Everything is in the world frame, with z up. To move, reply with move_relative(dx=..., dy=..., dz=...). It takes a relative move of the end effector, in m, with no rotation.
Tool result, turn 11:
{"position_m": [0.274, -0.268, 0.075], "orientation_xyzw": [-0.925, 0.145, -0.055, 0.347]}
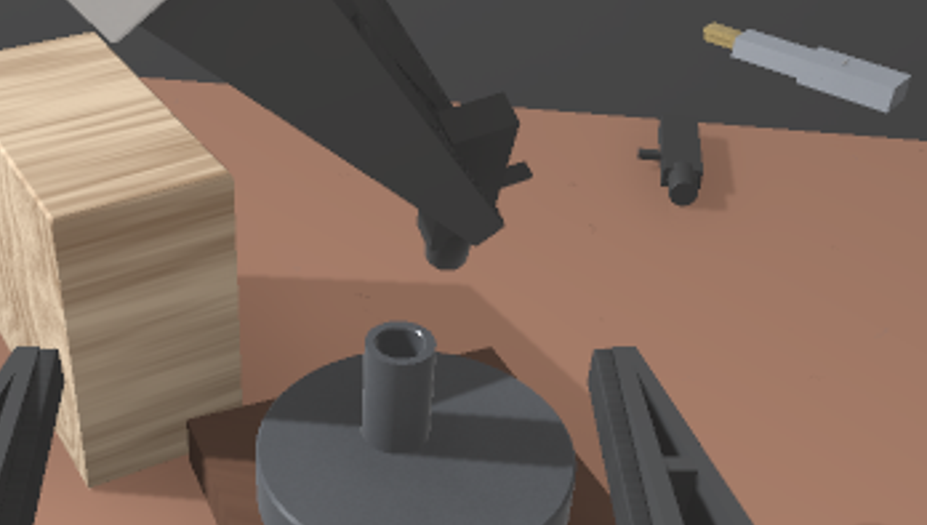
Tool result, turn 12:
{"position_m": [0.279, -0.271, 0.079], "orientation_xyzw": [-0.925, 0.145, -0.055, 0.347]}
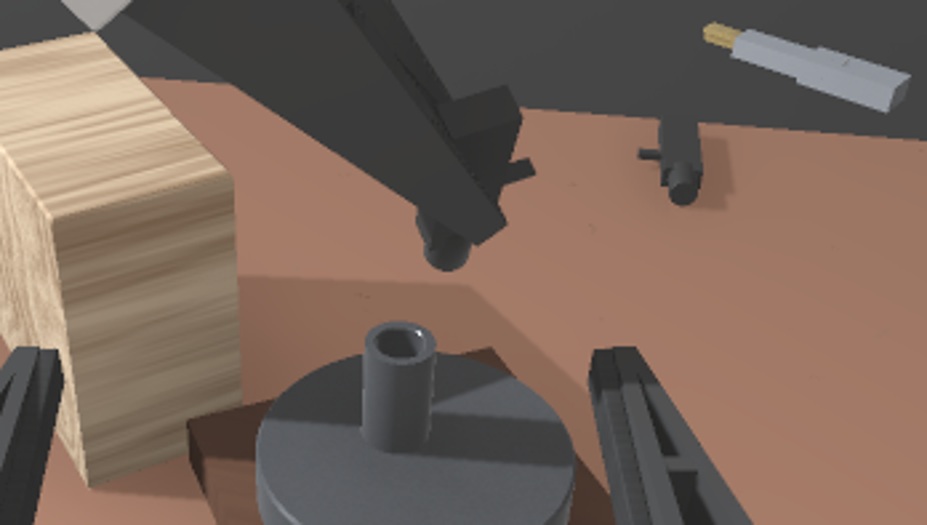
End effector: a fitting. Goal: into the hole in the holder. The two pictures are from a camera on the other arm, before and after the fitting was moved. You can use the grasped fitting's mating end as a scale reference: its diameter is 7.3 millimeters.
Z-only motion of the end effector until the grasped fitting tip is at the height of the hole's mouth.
move_relative(dx=0.000, dy=0.000, dz=-0.019)
